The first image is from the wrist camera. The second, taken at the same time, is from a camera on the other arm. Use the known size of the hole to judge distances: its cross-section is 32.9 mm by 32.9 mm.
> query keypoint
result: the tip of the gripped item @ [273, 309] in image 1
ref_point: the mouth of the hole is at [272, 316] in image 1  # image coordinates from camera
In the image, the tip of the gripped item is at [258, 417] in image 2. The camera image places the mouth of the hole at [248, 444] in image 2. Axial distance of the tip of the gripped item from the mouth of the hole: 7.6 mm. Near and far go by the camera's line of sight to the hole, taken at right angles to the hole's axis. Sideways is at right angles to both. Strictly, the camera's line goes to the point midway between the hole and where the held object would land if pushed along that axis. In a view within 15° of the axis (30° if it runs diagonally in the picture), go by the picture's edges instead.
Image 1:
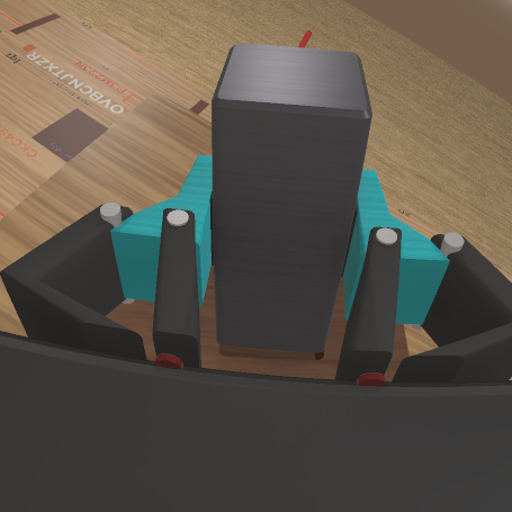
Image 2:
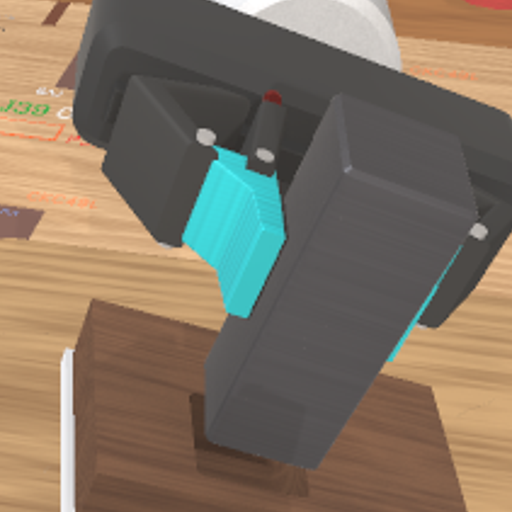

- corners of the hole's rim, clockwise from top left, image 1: [225, 276], [319, 281], [324, 360], [217, 356]
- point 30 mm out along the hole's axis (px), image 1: [278, 255]
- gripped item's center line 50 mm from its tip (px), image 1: [285, 183]
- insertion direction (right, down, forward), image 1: [-0.05, 0.82, 0.57]
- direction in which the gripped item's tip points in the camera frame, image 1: [-0.04, 0.84, 0.54]
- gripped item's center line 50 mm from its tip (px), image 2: [343, 266]
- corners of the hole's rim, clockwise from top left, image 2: [188, 391], [296, 417], [310, 499], [197, 474]
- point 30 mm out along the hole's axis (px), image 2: [294, 359]
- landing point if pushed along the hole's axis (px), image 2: [248, 437]
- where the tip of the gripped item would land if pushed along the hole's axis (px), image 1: [272, 323]
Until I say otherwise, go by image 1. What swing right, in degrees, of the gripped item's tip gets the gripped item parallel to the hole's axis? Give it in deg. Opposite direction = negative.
0
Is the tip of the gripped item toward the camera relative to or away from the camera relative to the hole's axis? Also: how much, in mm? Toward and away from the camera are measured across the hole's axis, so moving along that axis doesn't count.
toward, 2.8 mm
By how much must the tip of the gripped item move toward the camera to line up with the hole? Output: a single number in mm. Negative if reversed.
-2.8
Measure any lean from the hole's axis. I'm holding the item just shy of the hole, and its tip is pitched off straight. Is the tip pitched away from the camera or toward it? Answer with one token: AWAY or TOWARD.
TOWARD
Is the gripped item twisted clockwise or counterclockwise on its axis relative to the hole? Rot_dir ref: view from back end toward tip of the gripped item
clockwise
